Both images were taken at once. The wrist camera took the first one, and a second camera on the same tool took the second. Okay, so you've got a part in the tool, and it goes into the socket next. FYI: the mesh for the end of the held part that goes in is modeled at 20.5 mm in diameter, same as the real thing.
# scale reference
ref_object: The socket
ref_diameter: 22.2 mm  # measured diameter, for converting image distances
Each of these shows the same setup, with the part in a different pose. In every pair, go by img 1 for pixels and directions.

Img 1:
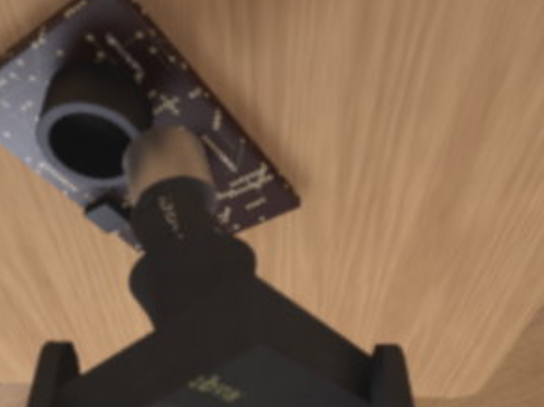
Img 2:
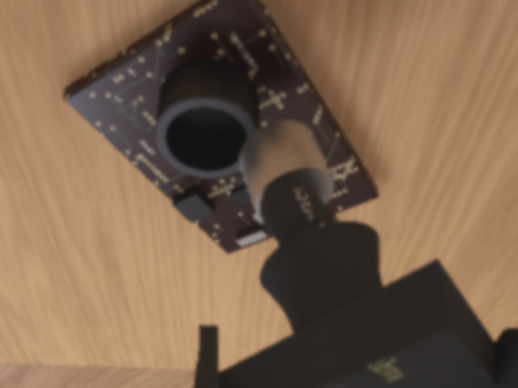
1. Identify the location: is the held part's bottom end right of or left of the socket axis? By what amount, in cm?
1.75 cm right
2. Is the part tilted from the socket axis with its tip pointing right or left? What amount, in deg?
16 degrees left
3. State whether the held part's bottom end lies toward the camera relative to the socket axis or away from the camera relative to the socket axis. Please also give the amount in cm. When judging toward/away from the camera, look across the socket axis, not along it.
0.57 cm toward
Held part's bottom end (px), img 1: (163,157)
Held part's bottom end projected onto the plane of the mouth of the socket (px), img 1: (164,148)

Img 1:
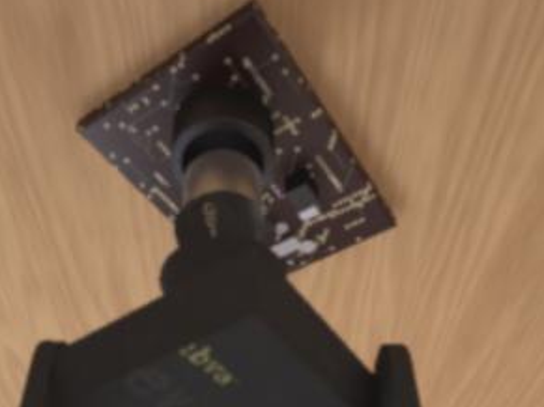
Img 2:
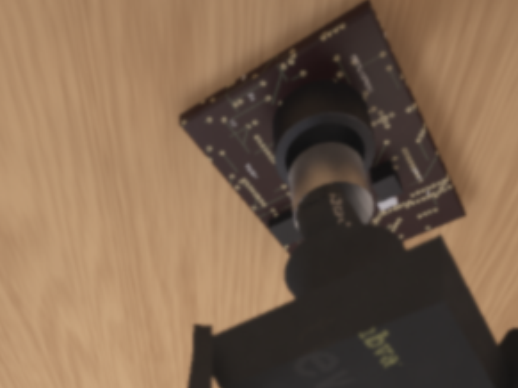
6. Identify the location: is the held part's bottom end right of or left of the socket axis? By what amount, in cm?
0.02 cm right
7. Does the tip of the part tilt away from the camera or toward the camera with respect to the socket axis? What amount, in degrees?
3 degrees away
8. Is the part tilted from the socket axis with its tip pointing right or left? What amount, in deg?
1 degree left
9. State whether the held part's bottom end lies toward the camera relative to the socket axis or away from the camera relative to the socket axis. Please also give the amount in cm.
0.21 cm away
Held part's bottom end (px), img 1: (223,181)
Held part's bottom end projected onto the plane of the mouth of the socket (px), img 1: (223,171)
